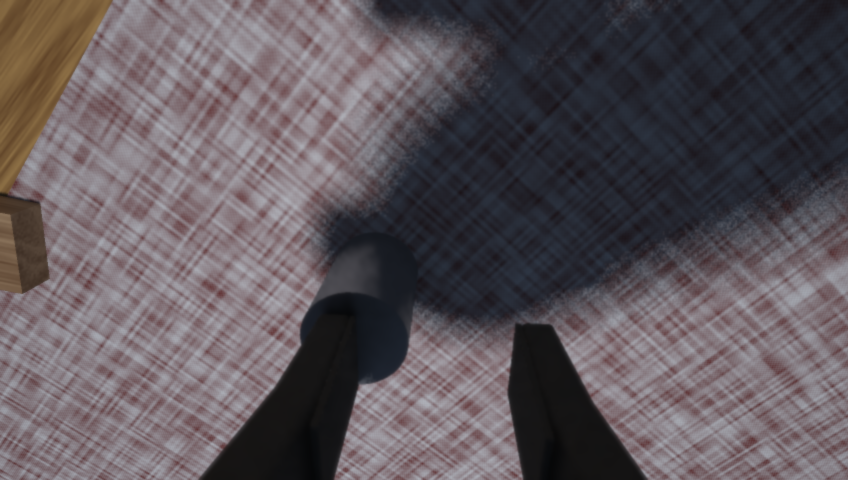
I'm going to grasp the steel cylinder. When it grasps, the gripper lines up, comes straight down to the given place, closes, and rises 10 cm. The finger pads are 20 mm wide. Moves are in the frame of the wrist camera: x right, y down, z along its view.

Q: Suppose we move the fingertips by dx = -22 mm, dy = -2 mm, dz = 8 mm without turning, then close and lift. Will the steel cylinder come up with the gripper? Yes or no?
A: Yes

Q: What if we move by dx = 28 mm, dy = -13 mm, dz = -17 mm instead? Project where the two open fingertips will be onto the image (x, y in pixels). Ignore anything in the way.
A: (481, 307) and (665, 315)

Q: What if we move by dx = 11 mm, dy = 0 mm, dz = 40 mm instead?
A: (408, 321) and (520, 326)
